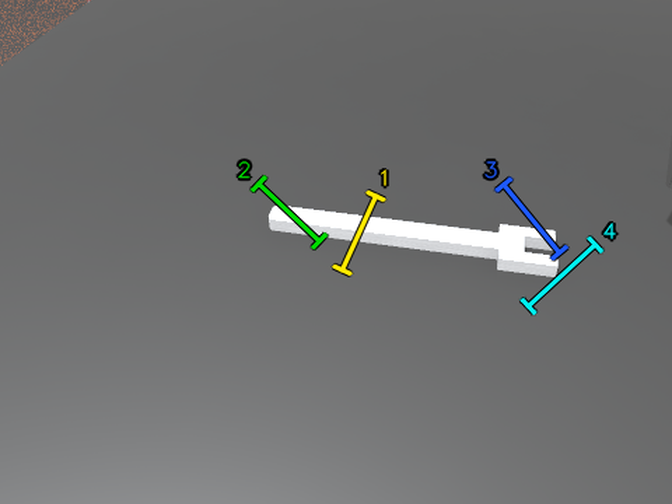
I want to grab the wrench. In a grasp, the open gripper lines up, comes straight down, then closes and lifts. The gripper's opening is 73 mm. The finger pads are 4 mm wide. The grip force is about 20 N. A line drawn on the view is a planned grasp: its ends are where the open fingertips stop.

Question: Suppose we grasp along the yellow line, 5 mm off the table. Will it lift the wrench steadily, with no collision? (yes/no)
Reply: yes
